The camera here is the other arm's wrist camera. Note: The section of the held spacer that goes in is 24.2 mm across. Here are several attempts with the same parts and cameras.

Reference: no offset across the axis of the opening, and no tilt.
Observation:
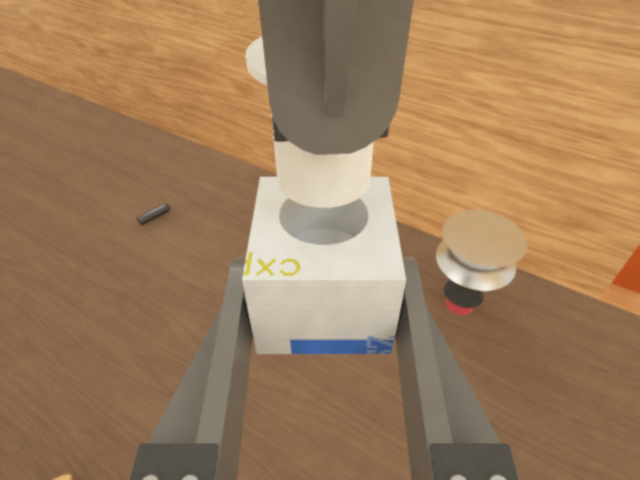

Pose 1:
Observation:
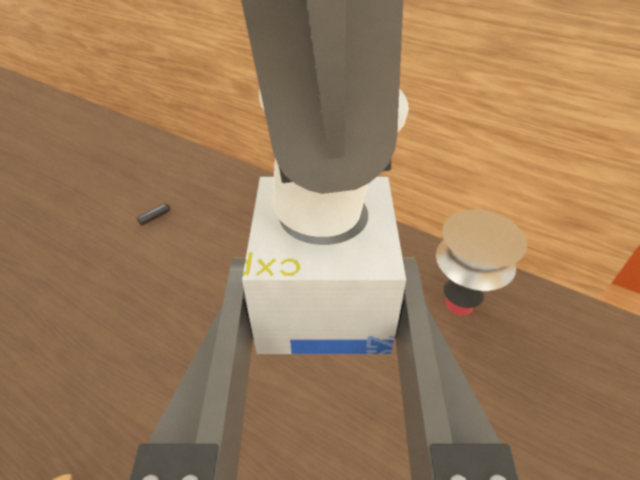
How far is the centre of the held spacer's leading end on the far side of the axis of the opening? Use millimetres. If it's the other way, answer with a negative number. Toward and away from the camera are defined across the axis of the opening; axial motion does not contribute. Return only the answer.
-1.6
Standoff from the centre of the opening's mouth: 4.6 mm

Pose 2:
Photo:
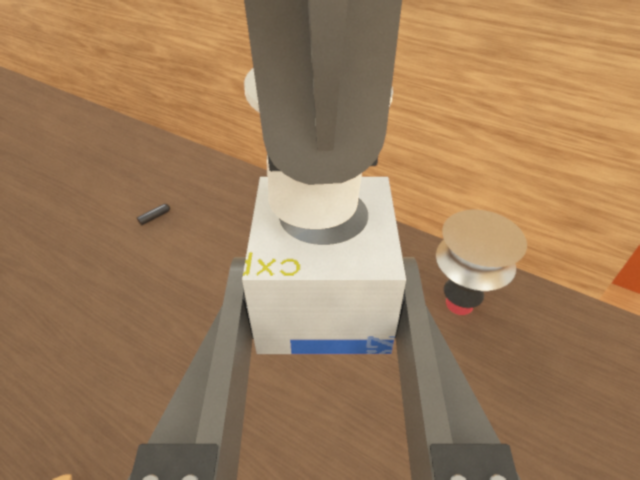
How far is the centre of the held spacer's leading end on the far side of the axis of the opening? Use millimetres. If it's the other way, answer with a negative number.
-0.2
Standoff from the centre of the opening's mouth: 5.5 mm

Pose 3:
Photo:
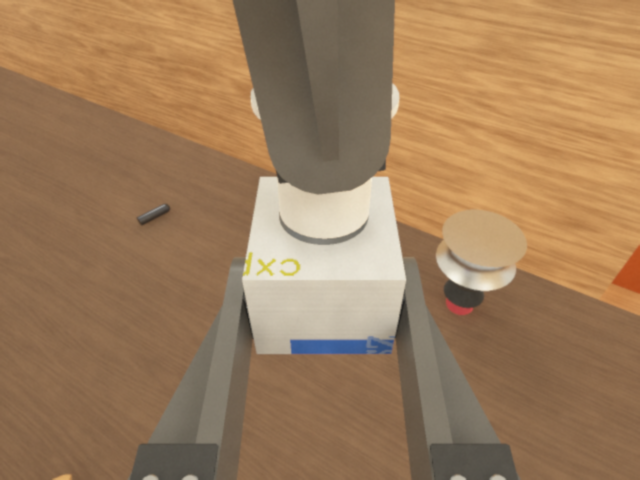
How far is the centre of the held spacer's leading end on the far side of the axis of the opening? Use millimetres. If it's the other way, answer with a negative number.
-2.5
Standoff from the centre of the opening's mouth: 4.0 mm

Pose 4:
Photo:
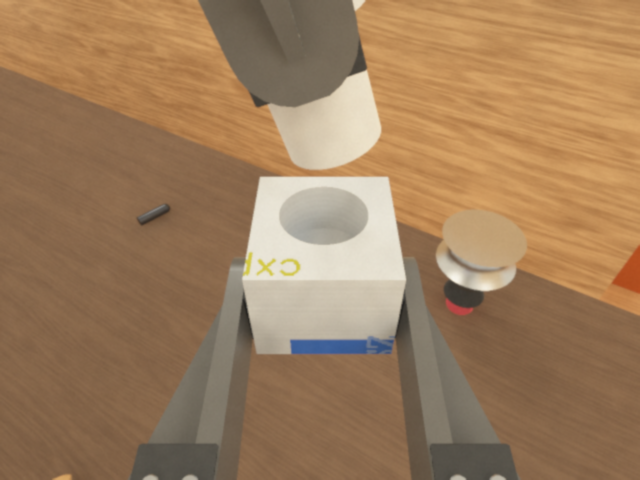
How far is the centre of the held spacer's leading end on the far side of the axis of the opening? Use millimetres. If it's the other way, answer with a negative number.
4.1
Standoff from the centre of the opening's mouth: 21.1 mm

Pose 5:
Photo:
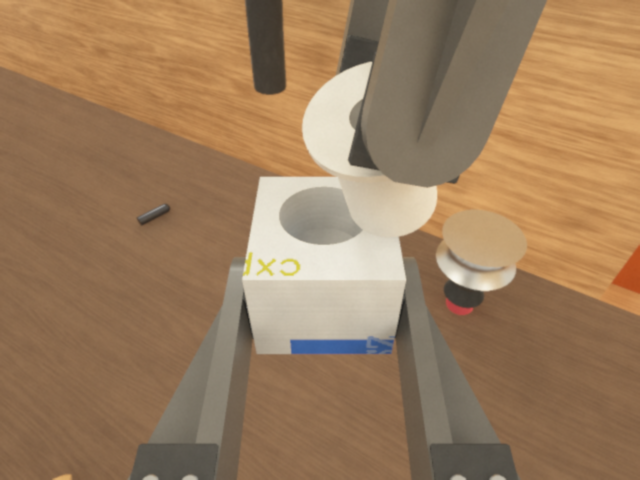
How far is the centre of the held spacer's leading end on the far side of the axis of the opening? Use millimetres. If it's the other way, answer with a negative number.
2.6
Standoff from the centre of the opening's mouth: 4.6 mm

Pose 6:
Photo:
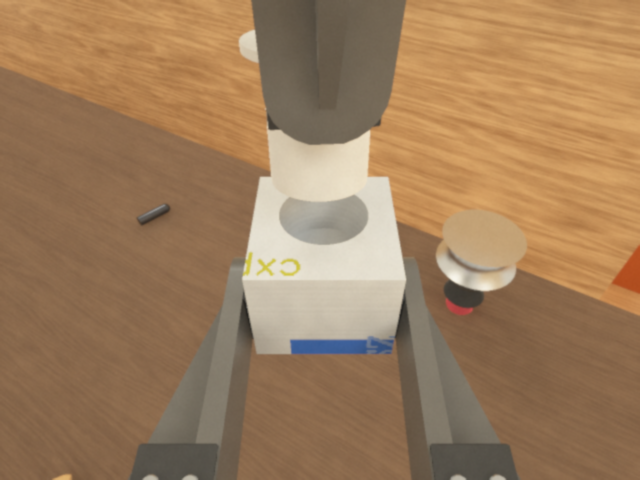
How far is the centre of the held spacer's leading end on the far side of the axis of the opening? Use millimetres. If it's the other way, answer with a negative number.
-2.9
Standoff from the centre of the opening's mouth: 14.7 mm

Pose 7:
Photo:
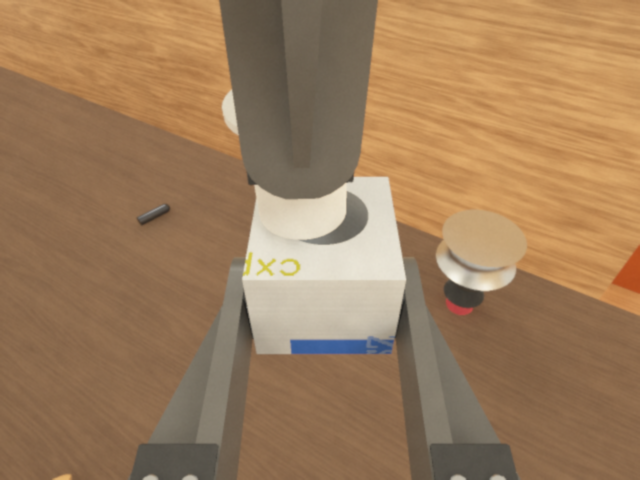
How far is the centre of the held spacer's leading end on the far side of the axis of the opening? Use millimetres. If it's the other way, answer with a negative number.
0.2
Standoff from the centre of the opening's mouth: 1.4 mm
